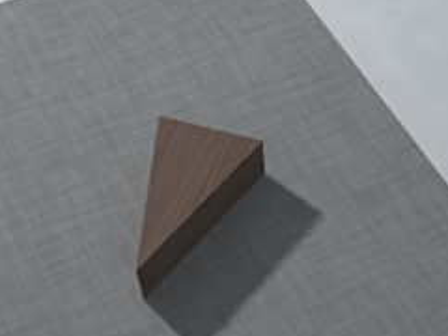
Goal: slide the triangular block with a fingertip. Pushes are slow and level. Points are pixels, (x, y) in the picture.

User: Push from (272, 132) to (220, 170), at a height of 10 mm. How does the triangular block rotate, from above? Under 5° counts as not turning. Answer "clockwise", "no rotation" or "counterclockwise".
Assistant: no rotation

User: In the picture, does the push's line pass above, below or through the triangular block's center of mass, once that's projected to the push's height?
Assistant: Through it

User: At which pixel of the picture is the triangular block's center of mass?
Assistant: (189, 188)

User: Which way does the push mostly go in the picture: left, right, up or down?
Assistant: left
